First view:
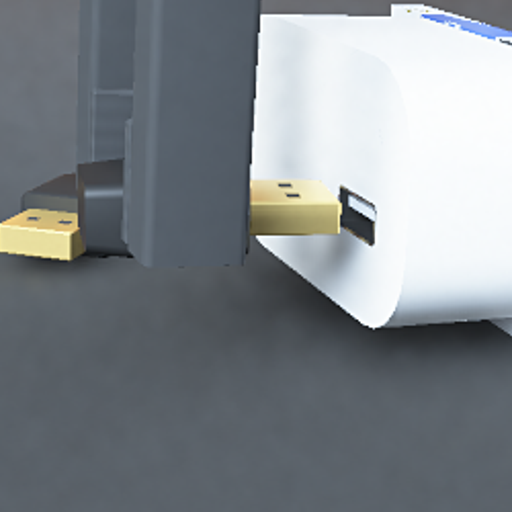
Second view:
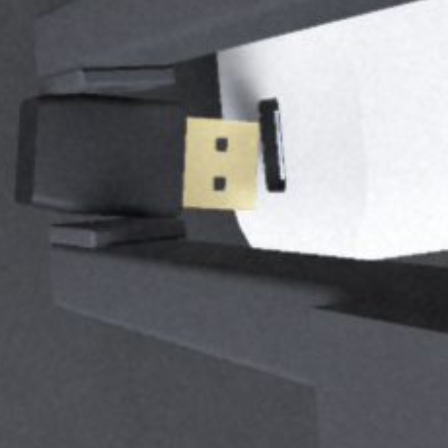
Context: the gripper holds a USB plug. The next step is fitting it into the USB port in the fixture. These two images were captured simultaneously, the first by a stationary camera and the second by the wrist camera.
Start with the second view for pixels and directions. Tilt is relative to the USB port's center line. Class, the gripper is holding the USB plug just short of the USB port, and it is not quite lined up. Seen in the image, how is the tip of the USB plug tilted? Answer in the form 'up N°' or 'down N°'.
down 8.6°
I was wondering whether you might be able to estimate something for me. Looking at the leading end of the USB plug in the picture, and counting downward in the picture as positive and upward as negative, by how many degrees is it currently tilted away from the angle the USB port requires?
+8.6°
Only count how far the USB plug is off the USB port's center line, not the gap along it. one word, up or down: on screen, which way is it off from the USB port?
down
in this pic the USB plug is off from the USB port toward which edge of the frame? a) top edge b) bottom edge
b
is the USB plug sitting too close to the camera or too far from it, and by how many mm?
too close to the camera, 2.1 mm
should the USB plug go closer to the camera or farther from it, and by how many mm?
farther from the camera, 2.1 mm
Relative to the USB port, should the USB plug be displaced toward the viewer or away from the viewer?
Away from the viewer
